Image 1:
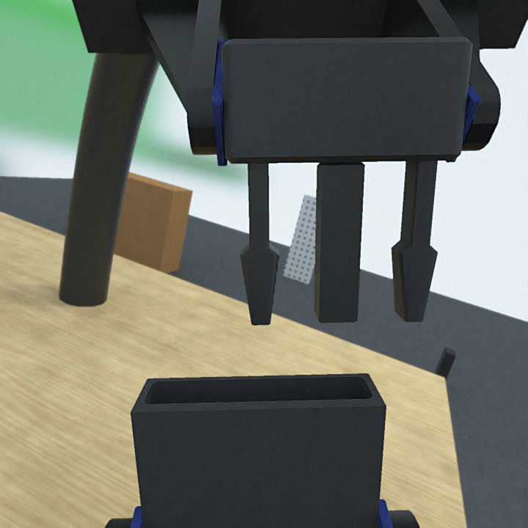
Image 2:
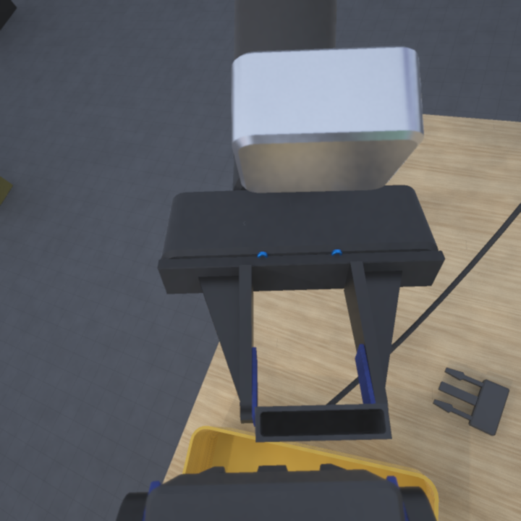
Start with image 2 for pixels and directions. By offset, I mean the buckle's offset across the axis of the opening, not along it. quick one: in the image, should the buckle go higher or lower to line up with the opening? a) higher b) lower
a
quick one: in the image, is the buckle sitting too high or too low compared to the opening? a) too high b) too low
b
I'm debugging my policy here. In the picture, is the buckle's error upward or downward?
Downward
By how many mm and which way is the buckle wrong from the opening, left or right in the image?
15 mm left
